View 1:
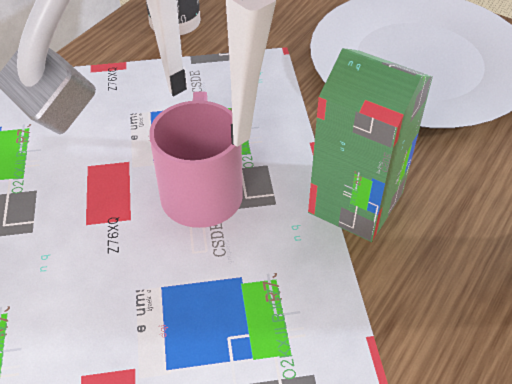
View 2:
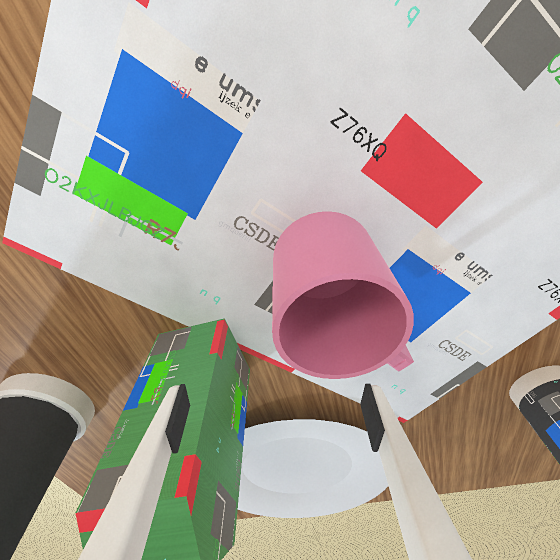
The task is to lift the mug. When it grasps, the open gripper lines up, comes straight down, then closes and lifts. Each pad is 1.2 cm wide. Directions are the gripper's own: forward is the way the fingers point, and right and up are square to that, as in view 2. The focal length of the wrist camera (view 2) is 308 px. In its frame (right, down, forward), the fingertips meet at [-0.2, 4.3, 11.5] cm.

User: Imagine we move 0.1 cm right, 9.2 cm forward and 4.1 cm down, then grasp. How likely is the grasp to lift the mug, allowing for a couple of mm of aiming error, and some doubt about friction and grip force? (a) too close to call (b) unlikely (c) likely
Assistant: b

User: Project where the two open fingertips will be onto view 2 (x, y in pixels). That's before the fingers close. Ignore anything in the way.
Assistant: [230, 319] and [324, 319]

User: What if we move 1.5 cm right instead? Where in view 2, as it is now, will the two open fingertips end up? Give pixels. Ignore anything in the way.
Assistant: [228, 394] and [402, 393]

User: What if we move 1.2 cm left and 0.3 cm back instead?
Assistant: [152, 400] and [331, 400]

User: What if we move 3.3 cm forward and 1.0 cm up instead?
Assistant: [202, 316] and [348, 316]

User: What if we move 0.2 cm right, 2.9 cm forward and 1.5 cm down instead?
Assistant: [211, 362] and [347, 361]

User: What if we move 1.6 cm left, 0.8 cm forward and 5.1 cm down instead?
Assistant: [175, 446] and [309, 445]

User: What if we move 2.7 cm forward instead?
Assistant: [202, 342] and [348, 342]

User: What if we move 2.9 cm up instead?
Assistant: [174, 335] and [376, 335]
